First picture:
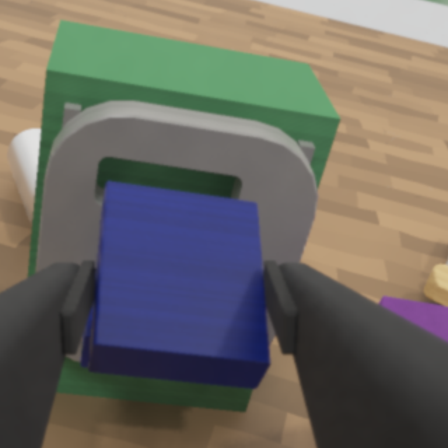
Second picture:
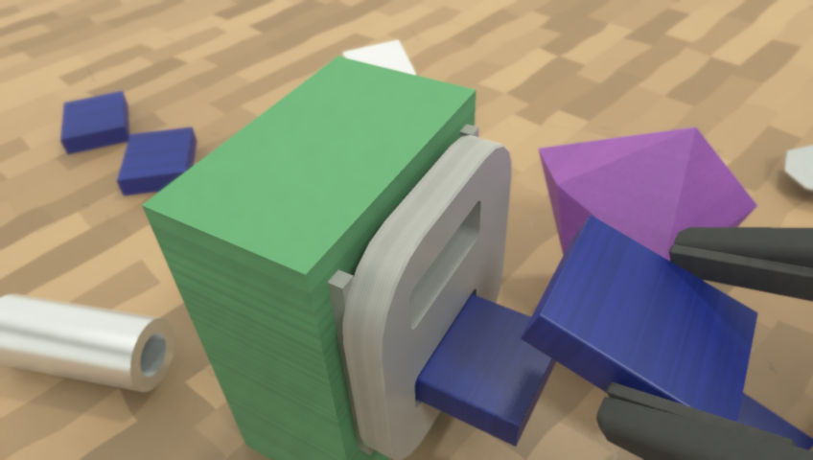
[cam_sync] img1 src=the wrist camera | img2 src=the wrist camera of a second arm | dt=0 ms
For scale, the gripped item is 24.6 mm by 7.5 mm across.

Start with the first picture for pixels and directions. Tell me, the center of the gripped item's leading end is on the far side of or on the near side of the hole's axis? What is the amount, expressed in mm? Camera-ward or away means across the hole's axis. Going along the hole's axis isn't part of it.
6.8 mm to the near side
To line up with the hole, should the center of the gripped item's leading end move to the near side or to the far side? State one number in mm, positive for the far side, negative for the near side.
6.8
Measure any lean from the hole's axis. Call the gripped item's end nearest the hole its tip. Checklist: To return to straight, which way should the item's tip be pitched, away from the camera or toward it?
The tip should be pitched 18.2° away from the camera.
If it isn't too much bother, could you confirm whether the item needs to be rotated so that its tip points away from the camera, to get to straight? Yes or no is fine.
Yes
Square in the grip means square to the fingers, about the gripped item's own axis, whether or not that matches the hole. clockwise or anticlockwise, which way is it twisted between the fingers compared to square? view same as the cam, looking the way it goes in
clockwise
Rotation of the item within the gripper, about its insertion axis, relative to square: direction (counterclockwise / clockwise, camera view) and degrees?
clockwise, 11.5°
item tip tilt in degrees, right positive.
4.1
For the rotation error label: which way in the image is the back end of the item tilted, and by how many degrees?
Left, 4.1°
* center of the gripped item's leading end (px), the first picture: x=178, y=207
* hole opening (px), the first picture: x=168, y=190
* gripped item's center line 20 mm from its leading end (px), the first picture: x=178, y=307
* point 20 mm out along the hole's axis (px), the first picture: x=172, y=245
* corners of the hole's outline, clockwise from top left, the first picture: x=99, y=155, x=244, y=177, x=232, y=224, x=92, y=204
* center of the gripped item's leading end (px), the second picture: x=557, y=273
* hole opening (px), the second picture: x=447, y=262
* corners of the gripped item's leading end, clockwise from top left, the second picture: x=591, y=212, x=539, y=315, x=519, y=340, x=571, y=239
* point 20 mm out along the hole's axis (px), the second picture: x=555, y=302
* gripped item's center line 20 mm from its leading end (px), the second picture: x=670, y=342
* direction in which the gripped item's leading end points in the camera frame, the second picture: [-0.84, -0.52, 0.15]
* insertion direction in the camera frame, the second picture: [-0.87, -0.31, 0.39]
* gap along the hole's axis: 19.5 mm
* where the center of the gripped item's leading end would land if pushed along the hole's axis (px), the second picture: x=447, y=234
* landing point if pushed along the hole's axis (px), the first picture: x=173, y=156
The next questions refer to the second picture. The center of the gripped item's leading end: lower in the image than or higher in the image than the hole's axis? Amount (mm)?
4.5 mm higher
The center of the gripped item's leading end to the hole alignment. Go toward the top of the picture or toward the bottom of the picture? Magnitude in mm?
4.5 mm down
